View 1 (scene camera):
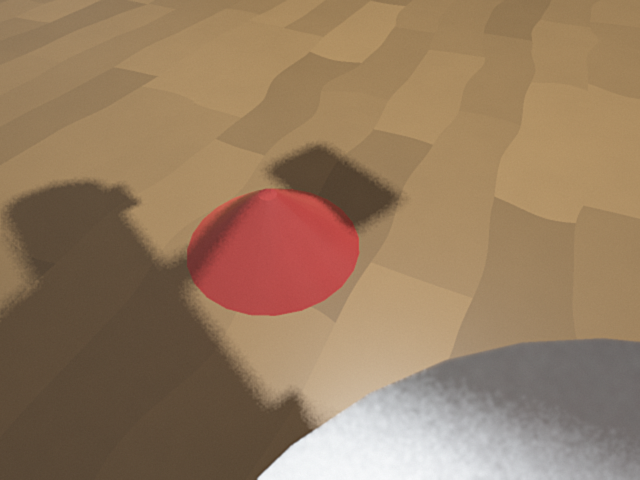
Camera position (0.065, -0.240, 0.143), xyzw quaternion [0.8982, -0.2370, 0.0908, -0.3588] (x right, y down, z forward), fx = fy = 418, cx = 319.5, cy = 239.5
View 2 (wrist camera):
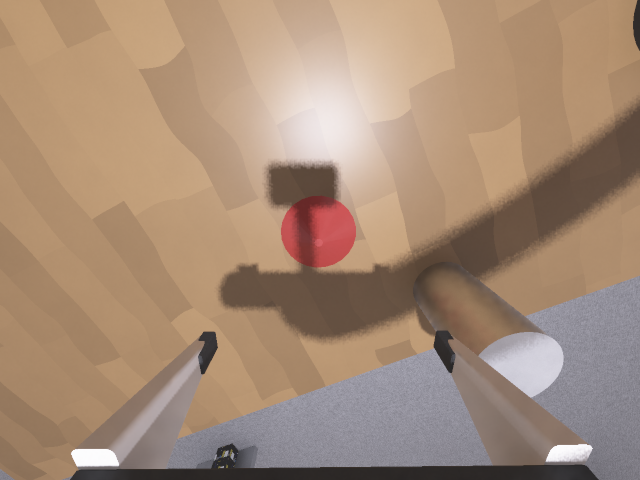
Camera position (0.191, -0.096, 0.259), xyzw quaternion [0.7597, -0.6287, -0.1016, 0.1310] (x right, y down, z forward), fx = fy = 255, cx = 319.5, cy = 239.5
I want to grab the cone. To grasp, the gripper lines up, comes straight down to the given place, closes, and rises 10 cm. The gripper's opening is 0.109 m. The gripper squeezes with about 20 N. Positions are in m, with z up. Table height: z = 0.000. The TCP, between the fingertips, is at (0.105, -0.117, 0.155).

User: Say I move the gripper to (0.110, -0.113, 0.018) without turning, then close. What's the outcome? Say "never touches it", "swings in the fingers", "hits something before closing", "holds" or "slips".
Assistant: slips

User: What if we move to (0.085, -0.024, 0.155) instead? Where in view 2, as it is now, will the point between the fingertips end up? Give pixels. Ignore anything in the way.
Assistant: (136, 344)

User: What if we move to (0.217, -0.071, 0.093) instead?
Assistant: (282, 96)

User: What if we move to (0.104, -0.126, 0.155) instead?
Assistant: (343, 342)

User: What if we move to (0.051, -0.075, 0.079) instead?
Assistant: (261, 320)

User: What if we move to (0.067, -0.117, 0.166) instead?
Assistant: (312, 415)

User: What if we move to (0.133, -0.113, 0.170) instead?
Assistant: (331, 309)

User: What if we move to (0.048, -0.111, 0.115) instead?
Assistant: (300, 362)

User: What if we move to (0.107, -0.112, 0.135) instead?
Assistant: (316, 310)
